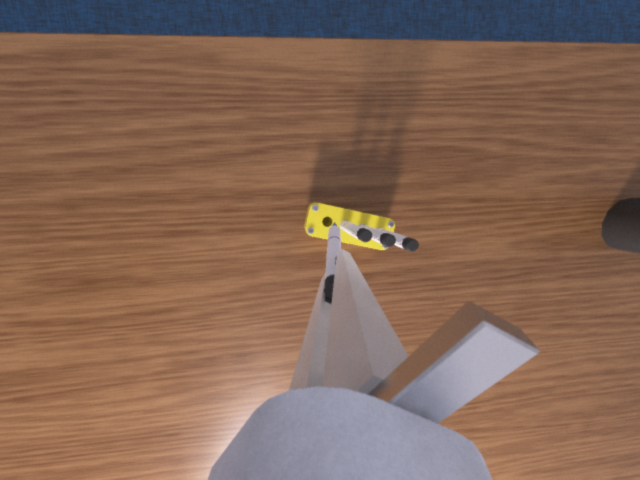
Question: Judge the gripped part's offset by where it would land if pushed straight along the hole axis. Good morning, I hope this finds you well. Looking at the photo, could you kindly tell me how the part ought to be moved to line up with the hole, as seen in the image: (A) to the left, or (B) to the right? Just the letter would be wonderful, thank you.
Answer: A

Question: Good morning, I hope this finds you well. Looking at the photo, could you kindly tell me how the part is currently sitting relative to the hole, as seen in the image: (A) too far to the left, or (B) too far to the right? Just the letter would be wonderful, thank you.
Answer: B

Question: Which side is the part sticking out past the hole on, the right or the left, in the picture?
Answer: right

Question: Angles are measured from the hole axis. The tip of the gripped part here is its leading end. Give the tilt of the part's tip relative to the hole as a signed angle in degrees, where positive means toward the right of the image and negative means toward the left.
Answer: +9°

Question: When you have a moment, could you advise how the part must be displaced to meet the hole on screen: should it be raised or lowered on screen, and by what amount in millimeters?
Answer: Lowered, 2.2 mm

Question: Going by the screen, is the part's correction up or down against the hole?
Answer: The correction is down on the screen.

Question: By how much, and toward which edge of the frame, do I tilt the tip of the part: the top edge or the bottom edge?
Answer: 16° toward the bottom edge

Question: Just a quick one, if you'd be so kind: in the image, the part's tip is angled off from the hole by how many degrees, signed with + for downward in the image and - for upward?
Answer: -16°
